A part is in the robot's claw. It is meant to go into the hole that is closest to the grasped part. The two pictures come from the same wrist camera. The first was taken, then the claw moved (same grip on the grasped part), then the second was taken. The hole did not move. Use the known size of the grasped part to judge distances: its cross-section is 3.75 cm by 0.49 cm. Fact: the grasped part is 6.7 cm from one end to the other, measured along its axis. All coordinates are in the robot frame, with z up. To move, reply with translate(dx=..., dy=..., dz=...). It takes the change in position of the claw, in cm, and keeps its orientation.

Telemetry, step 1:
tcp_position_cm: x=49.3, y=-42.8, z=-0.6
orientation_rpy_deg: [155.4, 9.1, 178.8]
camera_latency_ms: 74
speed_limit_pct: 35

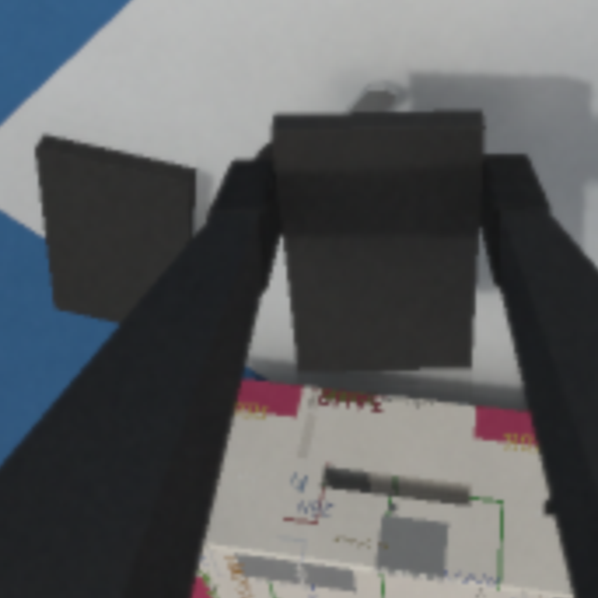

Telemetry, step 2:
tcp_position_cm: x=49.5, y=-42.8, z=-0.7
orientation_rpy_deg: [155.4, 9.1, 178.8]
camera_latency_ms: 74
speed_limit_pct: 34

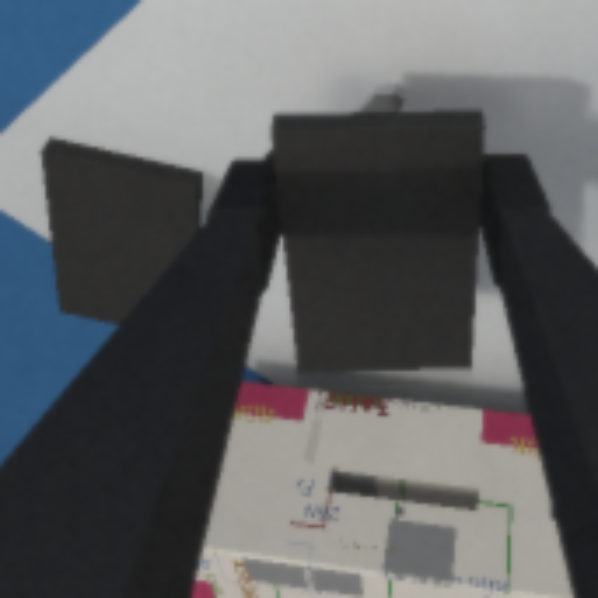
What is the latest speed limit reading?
34%
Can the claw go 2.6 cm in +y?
translate(dx=0.0, dy=2.6, dz=0.0)
